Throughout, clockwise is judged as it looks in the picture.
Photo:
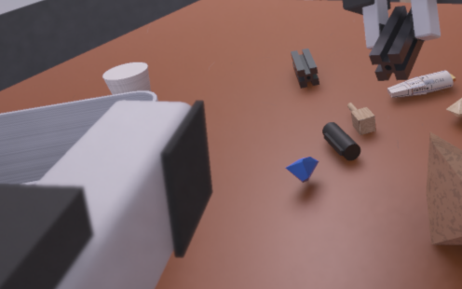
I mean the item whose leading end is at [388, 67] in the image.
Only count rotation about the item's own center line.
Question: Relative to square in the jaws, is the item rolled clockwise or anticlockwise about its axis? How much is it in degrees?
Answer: clockwise, 9 degrees
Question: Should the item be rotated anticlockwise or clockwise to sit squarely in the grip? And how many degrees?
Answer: anticlockwise, 9 degrees
